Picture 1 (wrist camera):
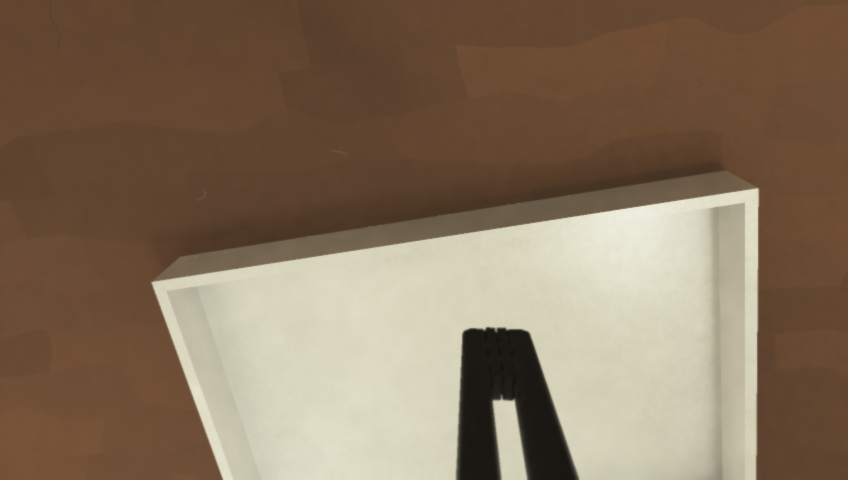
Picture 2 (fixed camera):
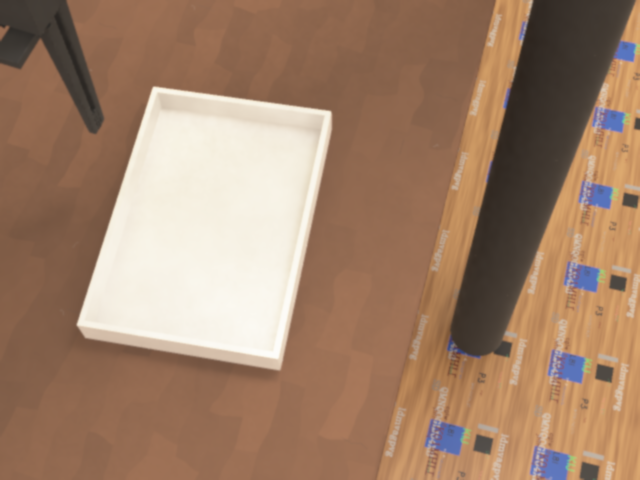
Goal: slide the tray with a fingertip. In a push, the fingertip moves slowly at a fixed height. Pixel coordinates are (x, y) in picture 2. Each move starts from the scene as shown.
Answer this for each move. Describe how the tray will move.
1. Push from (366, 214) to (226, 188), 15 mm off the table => It slides, and turns counterclockwise by about 15° (seen from above).
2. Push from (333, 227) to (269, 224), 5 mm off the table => It slides along with almost no turn.
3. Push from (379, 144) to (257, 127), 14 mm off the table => It slides, and turns counterclockwise by about 20° (seen from above).
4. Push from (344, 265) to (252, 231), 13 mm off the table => It slides along with almost no turn.
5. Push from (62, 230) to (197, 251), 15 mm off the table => It slides, and turns counterclockwise by about 15° (seen from above).
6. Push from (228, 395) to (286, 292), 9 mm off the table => It slides, and turns counterclockwise by about 20° (seen from above).
